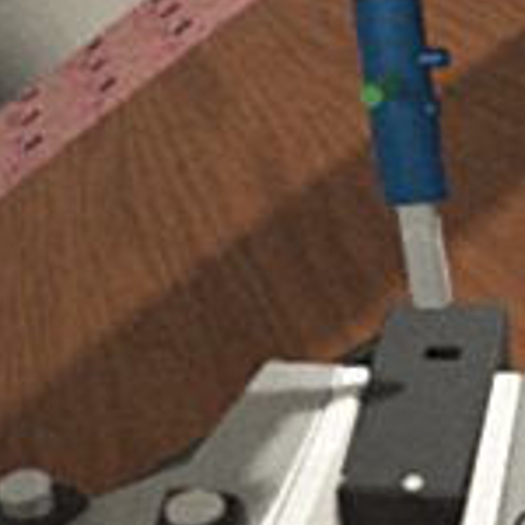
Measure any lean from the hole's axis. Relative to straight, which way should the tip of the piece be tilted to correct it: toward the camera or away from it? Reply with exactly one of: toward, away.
away
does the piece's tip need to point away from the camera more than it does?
yes
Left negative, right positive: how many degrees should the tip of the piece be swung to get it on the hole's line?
-3°
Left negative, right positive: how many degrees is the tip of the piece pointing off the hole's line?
3°
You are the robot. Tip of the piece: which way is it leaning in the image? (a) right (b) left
a
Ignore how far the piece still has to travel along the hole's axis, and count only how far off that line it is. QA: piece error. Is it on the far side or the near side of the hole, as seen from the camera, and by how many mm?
Near side, 1.3 mm
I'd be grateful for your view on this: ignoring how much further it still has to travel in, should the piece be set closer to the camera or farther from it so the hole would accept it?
farther
